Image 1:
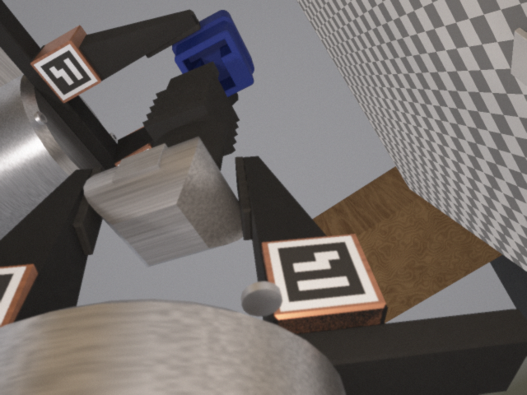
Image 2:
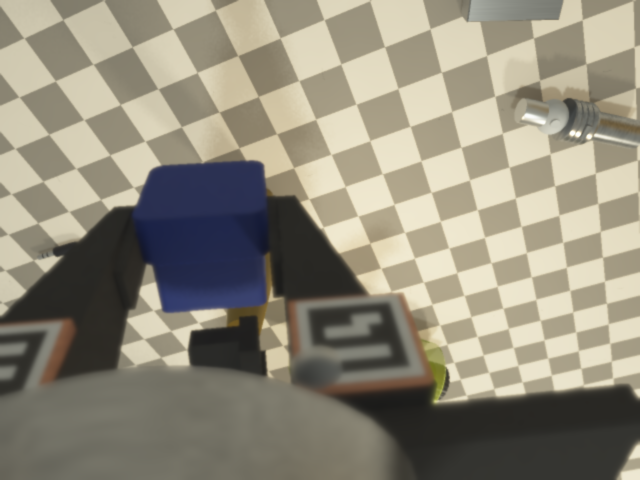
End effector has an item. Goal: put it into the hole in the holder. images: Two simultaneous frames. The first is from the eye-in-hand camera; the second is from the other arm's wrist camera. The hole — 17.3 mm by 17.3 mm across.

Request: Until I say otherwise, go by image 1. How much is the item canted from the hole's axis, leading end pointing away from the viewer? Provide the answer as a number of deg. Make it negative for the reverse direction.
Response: -5
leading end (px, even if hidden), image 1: x=203, y=89
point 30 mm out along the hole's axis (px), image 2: x=230, y=372
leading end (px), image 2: x=223, y=334

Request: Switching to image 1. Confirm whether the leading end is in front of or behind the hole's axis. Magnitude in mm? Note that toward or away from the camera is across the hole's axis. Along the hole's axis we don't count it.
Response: 2 mm behind

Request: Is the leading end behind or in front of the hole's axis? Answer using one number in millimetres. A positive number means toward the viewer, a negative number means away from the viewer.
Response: -2
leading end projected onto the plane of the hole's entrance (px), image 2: x=217, y=292
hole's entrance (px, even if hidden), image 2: x=217, y=279
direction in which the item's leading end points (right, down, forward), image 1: [0.02, -0.65, 0.76]

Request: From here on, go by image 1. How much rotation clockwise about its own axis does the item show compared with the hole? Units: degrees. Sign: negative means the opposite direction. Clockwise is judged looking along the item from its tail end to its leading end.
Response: 2

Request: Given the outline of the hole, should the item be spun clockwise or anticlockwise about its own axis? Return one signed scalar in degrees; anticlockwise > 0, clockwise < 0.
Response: 2
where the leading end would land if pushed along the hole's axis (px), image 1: x=203, y=76
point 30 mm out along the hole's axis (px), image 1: x=218, y=105
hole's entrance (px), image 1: x=215, y=71
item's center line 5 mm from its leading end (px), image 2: x=225, y=352
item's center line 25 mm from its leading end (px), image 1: x=192, y=127
